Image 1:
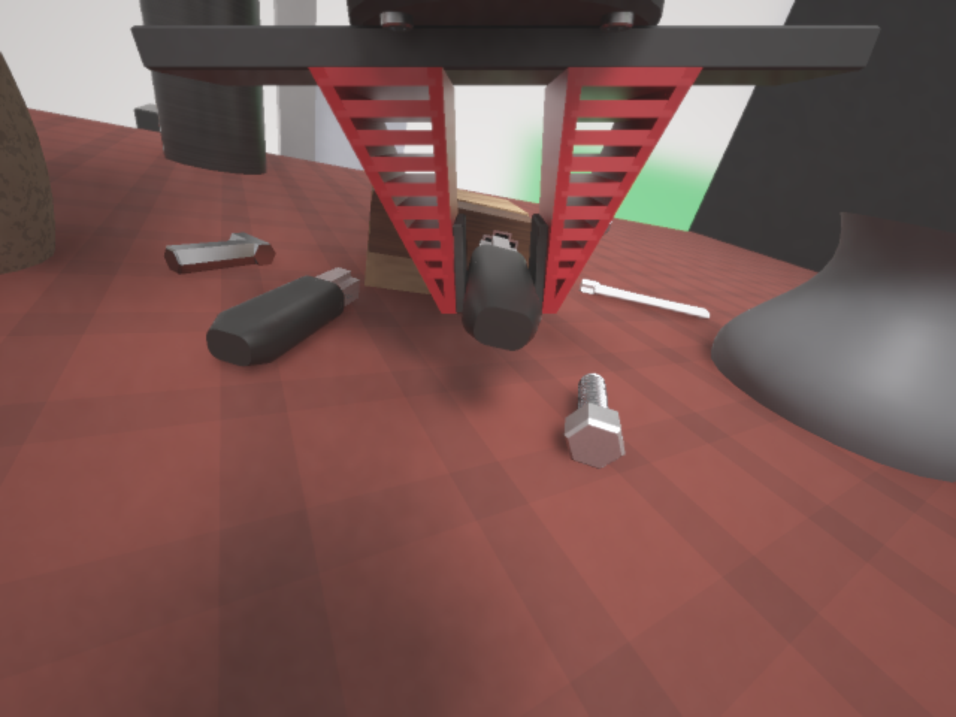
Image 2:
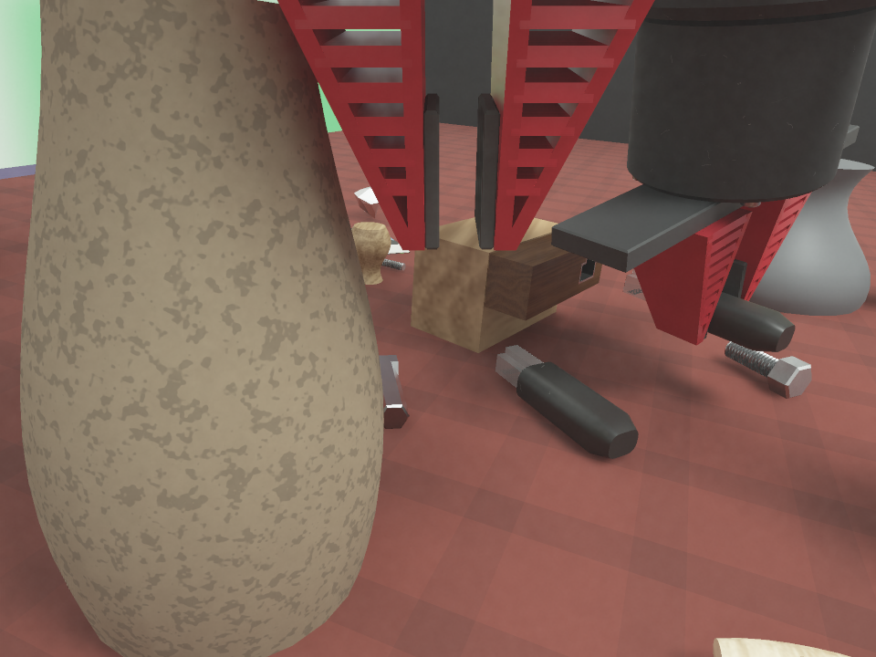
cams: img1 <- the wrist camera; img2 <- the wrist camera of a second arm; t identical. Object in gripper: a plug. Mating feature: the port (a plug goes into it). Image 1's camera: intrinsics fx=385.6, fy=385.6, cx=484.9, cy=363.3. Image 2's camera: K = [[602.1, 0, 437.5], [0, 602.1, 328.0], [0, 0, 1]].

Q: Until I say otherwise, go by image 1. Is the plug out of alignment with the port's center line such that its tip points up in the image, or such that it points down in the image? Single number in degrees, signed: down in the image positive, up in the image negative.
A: 2
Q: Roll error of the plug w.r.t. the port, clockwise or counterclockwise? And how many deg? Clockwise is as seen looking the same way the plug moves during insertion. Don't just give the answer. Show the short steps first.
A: Across its tip, its midline runs from x=478, y=249 to x=513, y=259
Matched to the port, that would run from x=478, y=250 to x=513, y=258
So it's rolled about 2° clockwise
Final answer: Clockwise, 2°
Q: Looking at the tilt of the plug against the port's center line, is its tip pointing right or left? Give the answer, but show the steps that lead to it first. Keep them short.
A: Tip at x=496, y=254
50 mm back along its center line: x=501, y=318
If it were straight, that would be at x=552, y=322
The difference has a component of 49.6 px left
At about 4.66 px/mm, that's 49.6 / 4.66 = 10.6 mm
Its tail end leans asin(10.6 / 50) = 12° that way, so its tip points right
Final answer: Right
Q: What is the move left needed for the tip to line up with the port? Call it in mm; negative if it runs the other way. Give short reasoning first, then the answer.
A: Tip at x=496, y=254, port at x=498, y=249
Gap along the axis ≈ 21.6 mm
Pushed straight in, it lands at x=481, y=237
Its miss has a component of 16.8 px left
Scale that way ≈ 2.66 px/mm
Offset = 16.8 / 2.66 = 6.3 mm
Final answer: -6.3
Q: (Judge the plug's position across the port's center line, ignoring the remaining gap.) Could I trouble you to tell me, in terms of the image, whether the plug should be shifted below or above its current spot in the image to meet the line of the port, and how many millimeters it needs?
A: Below, 4.6 mm
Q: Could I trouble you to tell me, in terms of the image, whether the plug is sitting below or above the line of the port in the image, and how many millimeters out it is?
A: Above, 4.6 mm
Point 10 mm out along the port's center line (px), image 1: x=505, y=257
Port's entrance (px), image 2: x=587, y=270
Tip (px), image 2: x=633, y=281
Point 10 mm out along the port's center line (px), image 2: x=610, y=276
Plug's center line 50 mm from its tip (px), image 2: x=767, y=331
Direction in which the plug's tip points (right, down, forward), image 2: [-0.62, -0.37, 0.69]
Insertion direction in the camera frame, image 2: [-0.78, -0.31, 0.55]
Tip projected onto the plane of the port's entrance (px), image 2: x=580, y=266
